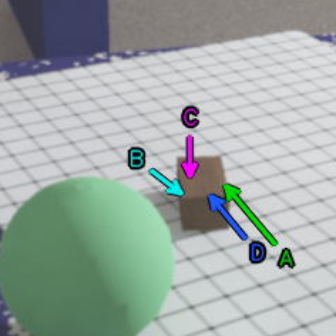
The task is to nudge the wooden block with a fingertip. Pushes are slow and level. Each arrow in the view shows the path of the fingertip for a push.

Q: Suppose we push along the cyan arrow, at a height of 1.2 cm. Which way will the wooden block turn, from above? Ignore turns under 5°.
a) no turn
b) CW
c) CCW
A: c
